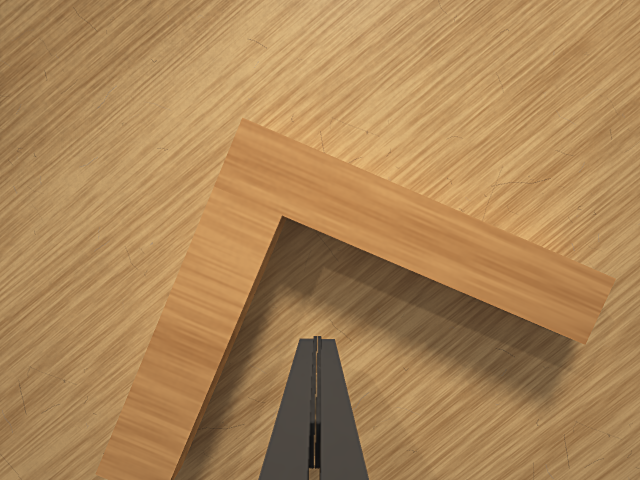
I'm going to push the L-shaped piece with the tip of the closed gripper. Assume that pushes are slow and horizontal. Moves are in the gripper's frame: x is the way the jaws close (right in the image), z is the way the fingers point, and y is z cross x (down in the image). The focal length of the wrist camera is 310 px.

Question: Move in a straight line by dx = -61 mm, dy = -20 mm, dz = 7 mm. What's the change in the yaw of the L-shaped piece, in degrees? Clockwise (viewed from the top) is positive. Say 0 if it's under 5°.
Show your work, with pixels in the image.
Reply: The push goes from (316, 355) to (152, 295).
In the image, it goes mostly left.
The center of mass is at (314, 279).
The push's line passes below the center of mass.
Pushing left, below the center of mass, turns it clockwise.
Answer: 13

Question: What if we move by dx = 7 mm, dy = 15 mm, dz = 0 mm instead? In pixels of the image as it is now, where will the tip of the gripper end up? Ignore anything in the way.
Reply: (334, 387)
